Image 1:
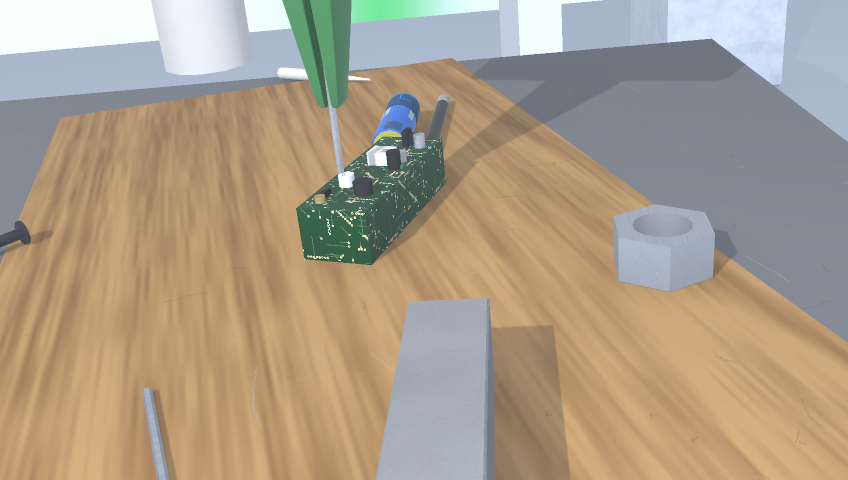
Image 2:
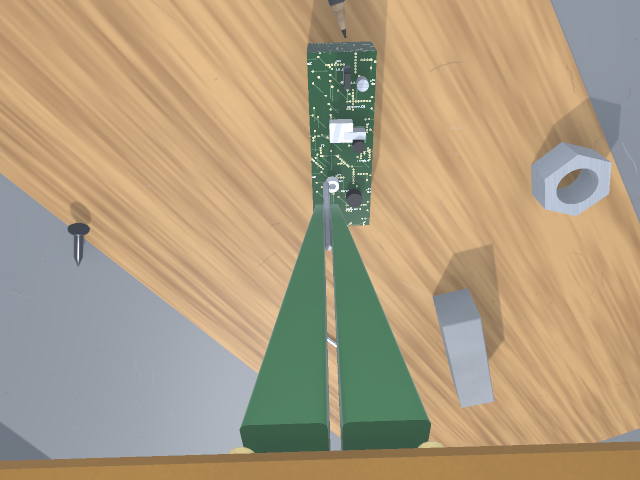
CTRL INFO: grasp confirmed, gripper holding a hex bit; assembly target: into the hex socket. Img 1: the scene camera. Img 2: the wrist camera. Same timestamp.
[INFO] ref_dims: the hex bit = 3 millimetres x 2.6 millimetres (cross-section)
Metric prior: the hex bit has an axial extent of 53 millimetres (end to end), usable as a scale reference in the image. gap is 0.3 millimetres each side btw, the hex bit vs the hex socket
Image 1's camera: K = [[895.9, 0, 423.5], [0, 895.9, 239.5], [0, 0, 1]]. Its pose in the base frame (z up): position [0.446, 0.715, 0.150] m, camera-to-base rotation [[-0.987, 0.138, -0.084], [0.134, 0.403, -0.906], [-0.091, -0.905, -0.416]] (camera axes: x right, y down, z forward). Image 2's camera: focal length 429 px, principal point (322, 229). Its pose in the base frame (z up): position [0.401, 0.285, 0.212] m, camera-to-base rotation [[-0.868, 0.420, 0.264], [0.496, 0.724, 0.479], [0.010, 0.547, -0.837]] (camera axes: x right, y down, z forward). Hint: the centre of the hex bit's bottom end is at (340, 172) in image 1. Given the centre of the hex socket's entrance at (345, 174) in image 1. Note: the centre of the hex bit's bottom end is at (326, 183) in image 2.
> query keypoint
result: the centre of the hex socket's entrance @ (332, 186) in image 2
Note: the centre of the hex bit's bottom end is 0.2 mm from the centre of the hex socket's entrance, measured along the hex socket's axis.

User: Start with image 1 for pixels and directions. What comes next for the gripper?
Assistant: Move the hex bit 1.9 mm right and 3.0 mm toward the camera. Then slide it straight in.
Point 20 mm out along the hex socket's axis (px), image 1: (339, 127)
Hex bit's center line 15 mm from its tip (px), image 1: (336, 137)
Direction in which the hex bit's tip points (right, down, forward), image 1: [0.09, 0.90, 0.42]
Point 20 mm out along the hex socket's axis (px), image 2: (333, 207)
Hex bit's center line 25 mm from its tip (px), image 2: (327, 210)
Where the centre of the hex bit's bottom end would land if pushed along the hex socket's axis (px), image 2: (326, 183)
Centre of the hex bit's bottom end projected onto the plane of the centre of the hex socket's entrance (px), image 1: (340, 172)
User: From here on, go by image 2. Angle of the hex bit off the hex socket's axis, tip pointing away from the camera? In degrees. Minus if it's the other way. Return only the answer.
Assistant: 0
